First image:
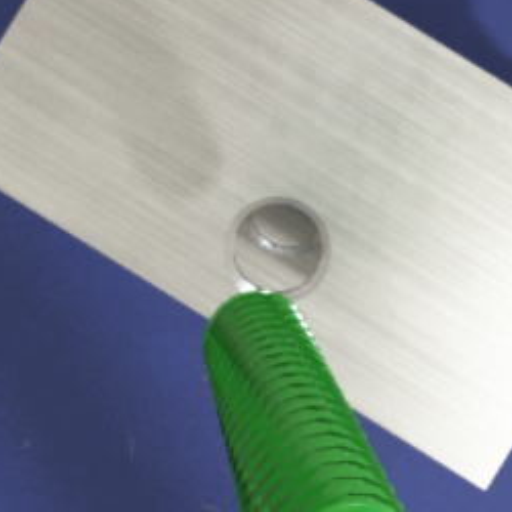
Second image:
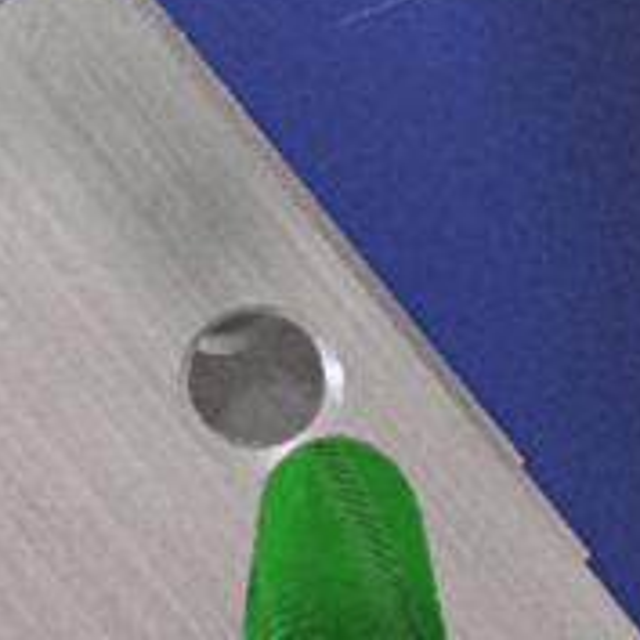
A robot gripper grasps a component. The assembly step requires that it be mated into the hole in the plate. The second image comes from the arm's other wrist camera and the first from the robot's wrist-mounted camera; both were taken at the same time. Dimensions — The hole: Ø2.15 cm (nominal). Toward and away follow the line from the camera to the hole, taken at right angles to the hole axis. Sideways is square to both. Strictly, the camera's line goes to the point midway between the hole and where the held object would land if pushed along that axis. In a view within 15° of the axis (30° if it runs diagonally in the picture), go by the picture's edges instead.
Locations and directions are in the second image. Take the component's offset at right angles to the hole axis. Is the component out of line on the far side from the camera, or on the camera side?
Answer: On the camera side, 3 mm.
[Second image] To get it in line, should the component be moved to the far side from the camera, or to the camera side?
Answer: To the far side from the camera, 3 mm.
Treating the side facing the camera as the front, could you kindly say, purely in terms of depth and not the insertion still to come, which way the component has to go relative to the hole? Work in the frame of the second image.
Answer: Toward the back
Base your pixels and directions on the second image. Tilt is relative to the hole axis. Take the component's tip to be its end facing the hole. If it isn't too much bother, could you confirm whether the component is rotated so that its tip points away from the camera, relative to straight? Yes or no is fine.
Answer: Yes
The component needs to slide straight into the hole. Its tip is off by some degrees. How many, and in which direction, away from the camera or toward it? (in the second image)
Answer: 15 degrees, away from the camera.
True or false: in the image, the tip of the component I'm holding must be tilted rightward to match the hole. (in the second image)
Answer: False
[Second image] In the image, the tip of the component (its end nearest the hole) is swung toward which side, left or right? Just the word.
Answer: right
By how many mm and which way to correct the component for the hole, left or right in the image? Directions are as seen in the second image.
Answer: 4 mm left
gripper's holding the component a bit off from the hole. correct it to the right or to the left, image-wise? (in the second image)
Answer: to the left
